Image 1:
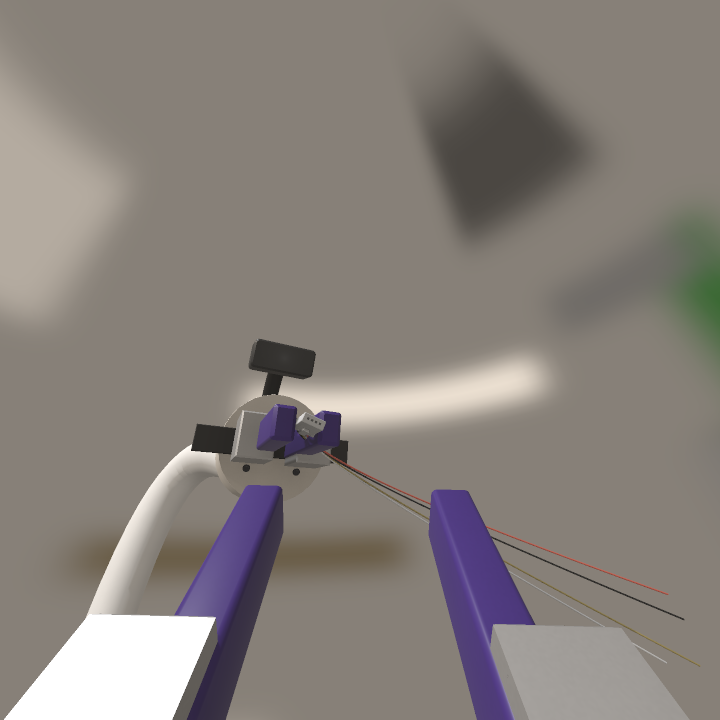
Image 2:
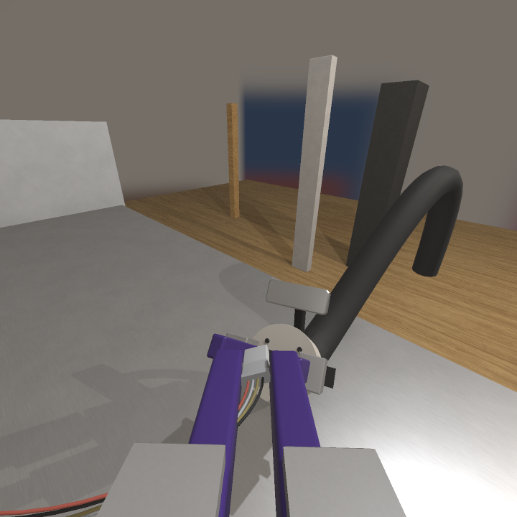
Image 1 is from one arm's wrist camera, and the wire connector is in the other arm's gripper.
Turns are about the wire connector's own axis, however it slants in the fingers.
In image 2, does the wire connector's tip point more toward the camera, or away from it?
away

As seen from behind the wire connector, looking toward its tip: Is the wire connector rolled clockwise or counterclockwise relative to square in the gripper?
counterclockwise
